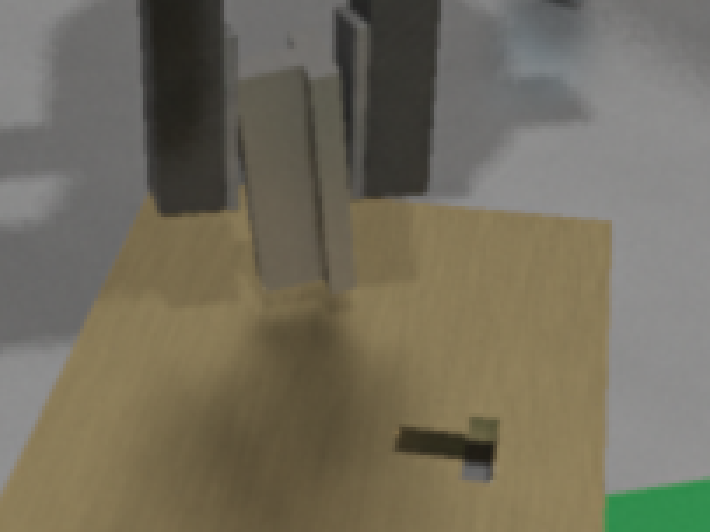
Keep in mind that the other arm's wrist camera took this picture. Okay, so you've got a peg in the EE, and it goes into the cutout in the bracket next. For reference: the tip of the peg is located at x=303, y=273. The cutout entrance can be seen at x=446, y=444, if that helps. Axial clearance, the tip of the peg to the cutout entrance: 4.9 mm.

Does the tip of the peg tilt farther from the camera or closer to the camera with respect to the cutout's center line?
farther

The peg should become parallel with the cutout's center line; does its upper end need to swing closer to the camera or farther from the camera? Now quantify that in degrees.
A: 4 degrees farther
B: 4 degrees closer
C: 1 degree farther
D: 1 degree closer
A

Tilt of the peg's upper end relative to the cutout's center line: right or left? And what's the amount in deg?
left, 7 degrees

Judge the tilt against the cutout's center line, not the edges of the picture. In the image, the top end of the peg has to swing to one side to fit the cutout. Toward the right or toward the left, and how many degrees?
Toward the right, 7°

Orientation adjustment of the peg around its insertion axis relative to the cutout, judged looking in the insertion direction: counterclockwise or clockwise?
clockwise

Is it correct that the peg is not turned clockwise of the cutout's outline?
Yes

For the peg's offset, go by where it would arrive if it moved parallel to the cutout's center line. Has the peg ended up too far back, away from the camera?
Yes

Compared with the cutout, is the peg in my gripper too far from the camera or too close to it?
It's too far from the camera.

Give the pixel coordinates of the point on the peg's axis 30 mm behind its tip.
x=284, y=106

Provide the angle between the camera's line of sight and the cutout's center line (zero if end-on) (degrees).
51 degrees

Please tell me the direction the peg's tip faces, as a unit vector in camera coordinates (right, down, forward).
[0.15, 0.66, 0.74]

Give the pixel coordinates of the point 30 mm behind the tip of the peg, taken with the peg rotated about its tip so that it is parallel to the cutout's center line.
x=308, y=98

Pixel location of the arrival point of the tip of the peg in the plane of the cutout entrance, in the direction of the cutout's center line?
x=302, y=298

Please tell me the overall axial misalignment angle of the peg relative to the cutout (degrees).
8 degrees
